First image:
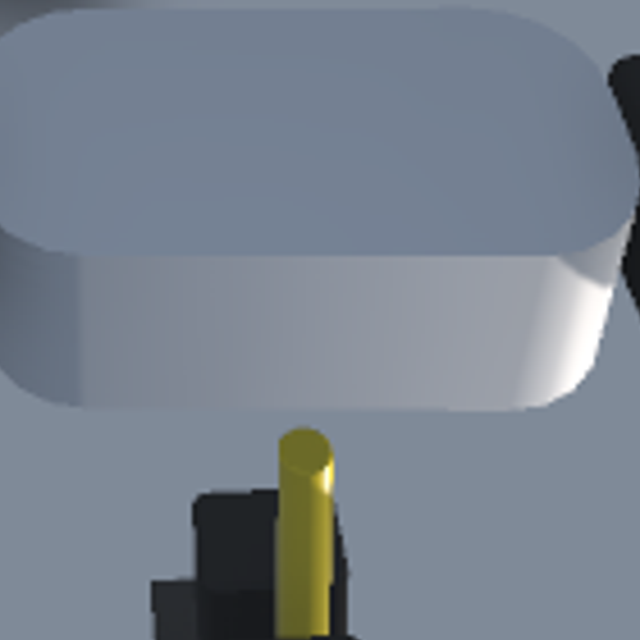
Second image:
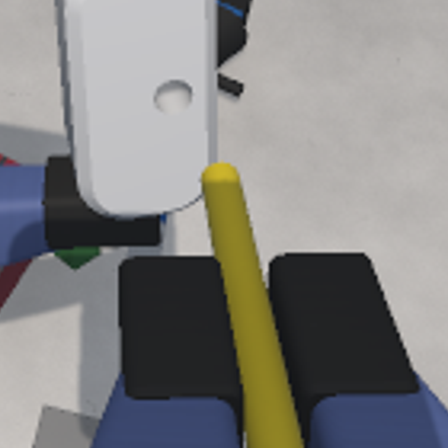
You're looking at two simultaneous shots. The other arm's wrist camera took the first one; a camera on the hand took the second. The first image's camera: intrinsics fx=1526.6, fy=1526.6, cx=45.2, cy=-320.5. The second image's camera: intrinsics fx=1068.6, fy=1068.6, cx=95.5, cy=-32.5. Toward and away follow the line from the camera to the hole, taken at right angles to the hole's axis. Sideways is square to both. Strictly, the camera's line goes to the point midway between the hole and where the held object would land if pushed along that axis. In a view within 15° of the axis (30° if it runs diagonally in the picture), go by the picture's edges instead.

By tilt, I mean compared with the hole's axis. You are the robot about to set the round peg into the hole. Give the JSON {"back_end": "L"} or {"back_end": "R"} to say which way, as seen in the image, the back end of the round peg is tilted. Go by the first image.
{"back_end": "R"}
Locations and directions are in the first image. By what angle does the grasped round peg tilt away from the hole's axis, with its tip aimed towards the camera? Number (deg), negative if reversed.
-7
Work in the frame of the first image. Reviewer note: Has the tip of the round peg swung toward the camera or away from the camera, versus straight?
The tip has swung 7° away from the camera.
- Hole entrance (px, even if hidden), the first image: (267, 246)
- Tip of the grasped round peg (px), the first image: (305, 449)
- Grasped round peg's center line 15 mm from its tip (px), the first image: (303, 581)
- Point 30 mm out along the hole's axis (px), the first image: (246, 496)
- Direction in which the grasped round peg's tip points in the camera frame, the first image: [-0.06, -0.91, -0.41]
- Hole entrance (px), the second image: (173, 97)
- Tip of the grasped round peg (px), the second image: (220, 178)
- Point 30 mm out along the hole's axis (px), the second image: (235, 248)
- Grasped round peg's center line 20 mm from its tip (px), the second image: (245, 304)
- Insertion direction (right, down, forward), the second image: [-0.14, -0.40, 0.91]
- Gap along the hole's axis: 23.7 mm
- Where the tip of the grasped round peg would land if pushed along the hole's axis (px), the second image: (173, 68)
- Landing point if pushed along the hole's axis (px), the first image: (329, 245)
